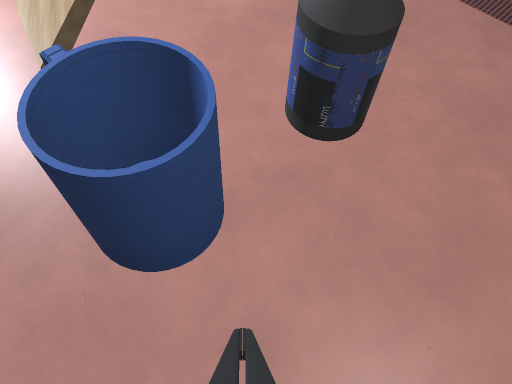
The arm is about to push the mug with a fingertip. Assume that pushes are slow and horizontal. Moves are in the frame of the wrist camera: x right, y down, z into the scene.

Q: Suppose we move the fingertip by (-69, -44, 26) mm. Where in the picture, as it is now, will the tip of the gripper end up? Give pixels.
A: (112, 231)

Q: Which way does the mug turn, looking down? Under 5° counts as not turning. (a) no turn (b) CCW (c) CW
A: c

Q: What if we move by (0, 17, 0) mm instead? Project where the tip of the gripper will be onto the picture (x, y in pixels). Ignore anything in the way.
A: (242, 370)

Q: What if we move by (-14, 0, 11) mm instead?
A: (214, 324)

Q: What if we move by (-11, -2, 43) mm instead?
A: (226, 303)

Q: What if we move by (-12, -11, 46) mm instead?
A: (225, 285)

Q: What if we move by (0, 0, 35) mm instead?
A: (244, 310)

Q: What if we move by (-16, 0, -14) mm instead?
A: (205, 344)

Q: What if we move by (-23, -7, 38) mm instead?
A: (204, 296)

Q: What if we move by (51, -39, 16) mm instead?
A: (345, 243)
